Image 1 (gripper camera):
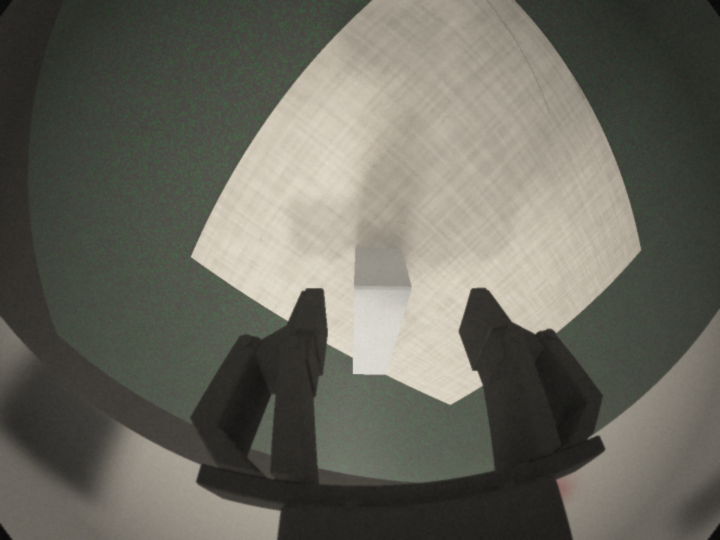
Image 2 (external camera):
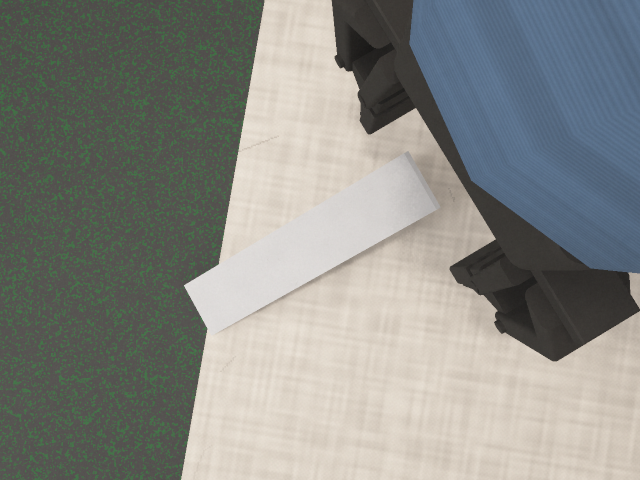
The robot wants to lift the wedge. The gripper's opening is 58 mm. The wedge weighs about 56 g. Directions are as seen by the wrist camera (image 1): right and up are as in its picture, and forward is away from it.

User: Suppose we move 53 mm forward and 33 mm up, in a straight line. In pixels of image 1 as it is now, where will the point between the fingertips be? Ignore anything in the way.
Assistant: [385, 244]

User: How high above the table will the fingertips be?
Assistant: -7 mm

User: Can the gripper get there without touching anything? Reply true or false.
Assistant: false

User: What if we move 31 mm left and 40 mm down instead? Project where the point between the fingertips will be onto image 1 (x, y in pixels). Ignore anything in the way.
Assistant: [323, 400]

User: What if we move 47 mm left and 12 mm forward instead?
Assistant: [291, 307]

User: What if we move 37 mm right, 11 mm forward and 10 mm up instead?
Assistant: [470, 286]

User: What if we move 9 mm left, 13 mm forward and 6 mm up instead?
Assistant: [373, 294]

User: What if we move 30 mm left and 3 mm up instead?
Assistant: [324, 304]

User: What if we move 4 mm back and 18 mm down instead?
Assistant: [397, 356]

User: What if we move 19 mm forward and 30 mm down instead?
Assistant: [390, 364]

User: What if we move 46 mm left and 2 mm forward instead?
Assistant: [288, 311]
